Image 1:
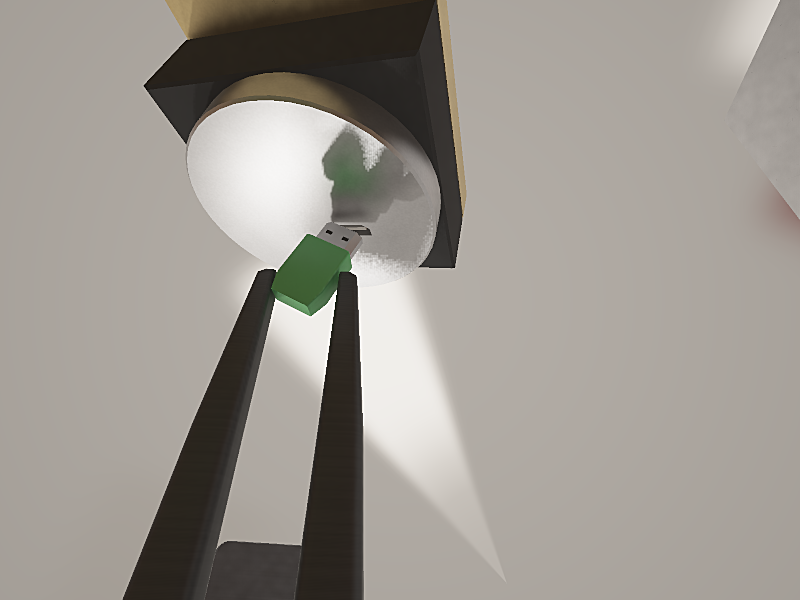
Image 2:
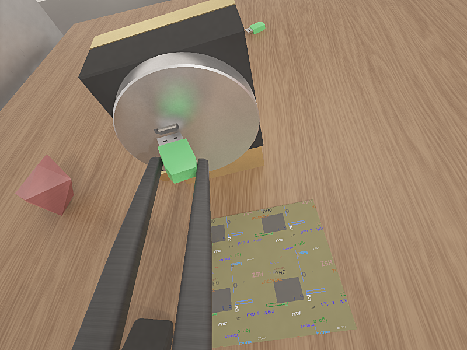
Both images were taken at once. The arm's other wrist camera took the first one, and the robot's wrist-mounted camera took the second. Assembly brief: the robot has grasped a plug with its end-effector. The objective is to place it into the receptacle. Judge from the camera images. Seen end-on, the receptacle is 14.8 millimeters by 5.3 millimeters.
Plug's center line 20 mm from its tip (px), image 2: (179, 160)
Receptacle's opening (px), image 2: (167, 129)
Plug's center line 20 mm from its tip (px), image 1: (311, 274)
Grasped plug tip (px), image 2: (169, 137)

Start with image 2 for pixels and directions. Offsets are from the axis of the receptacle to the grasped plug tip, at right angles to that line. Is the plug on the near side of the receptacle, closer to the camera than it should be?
No

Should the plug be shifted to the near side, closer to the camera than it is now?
Yes

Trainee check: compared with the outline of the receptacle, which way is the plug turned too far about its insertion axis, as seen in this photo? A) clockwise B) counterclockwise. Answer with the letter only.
A

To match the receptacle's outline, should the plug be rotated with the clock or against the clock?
against
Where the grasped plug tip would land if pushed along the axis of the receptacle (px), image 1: (347, 223)
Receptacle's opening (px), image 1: (350, 230)
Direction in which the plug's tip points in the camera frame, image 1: [0.47, -0.77, 0.43]
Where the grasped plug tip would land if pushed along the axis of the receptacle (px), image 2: (169, 133)

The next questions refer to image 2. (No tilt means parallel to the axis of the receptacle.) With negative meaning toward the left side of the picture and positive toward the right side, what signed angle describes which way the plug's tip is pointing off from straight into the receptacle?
-15.5°
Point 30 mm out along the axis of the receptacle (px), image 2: (165, 169)

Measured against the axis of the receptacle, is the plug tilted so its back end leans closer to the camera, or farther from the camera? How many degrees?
6.9° closer
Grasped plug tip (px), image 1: (344, 230)

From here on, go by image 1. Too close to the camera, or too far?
Too close.

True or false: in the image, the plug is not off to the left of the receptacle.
False
